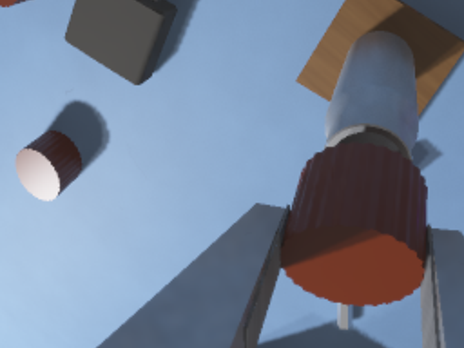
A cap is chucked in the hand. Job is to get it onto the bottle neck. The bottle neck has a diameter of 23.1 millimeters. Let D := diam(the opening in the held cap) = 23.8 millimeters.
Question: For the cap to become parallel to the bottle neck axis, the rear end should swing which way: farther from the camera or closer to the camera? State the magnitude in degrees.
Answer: 16° closer

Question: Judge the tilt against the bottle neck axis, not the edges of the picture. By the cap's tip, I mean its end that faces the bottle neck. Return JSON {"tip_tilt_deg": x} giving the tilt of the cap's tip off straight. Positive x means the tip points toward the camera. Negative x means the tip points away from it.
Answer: {"tip_tilt_deg": 16}

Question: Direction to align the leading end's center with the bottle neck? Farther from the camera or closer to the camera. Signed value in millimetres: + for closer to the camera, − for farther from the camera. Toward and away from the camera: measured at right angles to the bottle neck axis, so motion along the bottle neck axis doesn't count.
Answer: 0.1

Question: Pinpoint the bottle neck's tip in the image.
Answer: [366, 165]

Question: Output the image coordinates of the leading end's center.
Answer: [363, 189]

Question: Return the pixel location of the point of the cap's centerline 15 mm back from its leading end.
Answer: [355, 239]

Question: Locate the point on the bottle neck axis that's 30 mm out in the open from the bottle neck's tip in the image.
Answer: [357, 235]

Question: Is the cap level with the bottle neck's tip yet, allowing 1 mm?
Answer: No

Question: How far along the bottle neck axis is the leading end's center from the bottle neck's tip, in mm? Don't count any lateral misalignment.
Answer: 11.4 mm

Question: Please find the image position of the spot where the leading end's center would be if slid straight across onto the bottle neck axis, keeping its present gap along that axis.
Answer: [363, 188]

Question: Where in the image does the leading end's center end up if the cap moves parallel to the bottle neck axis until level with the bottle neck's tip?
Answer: [366, 165]

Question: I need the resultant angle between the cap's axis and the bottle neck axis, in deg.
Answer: 16
